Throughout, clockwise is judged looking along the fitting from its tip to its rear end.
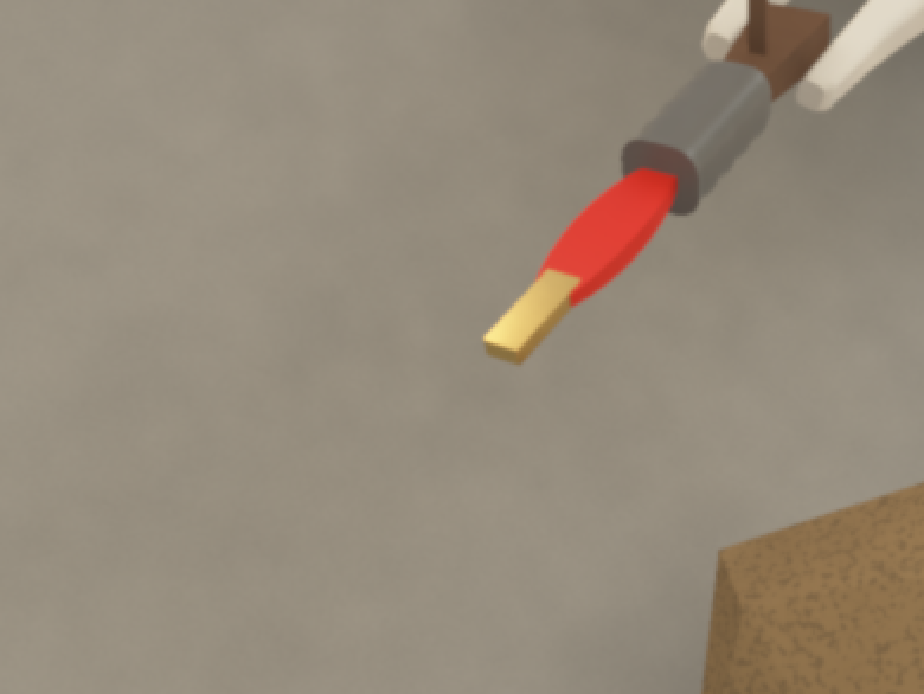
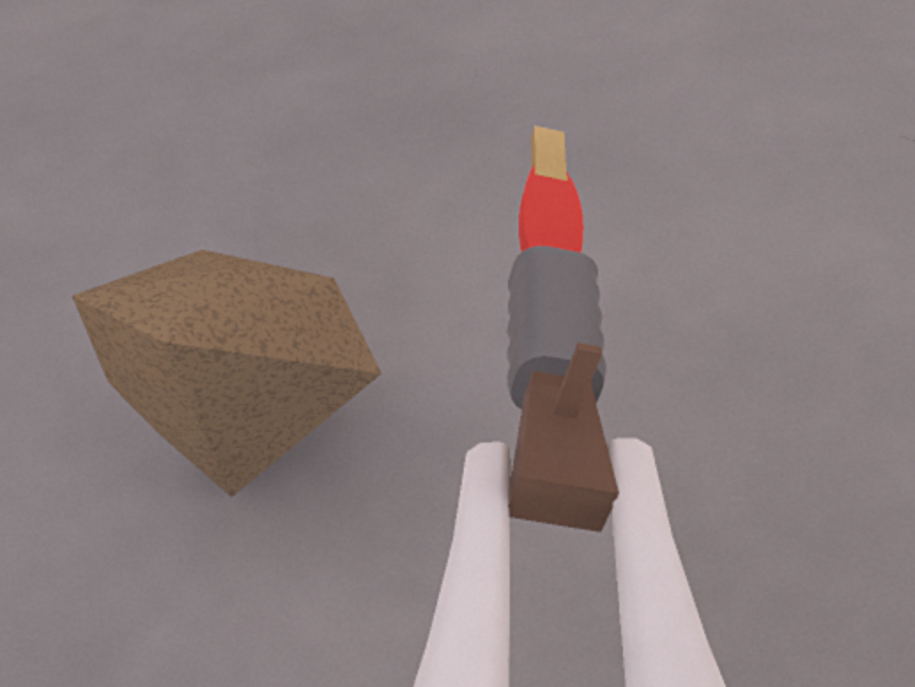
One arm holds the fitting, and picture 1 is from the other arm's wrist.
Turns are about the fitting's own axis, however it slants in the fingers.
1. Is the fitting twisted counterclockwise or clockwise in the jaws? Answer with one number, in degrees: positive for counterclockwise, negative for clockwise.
17
